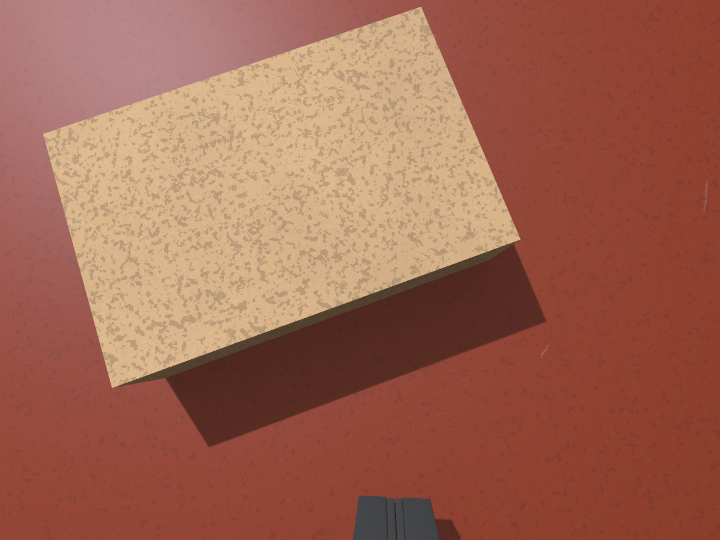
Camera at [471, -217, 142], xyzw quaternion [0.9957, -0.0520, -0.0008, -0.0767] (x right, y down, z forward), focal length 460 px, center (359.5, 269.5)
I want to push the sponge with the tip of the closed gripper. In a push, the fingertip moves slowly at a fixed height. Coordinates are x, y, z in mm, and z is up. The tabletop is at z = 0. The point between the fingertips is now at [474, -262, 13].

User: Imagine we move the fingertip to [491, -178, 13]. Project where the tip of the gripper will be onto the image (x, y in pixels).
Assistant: [420, 198]

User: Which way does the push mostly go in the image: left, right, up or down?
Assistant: up

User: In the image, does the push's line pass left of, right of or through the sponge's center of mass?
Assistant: Right of it

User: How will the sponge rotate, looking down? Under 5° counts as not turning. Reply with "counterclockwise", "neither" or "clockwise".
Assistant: counterclockwise

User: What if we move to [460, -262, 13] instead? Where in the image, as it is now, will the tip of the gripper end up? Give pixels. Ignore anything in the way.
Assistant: [342, 516]

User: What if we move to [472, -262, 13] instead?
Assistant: [385, 511]

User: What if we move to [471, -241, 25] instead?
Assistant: [375, 440]

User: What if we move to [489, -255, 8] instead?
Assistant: [445, 471]

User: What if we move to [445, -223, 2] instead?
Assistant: [279, 367]
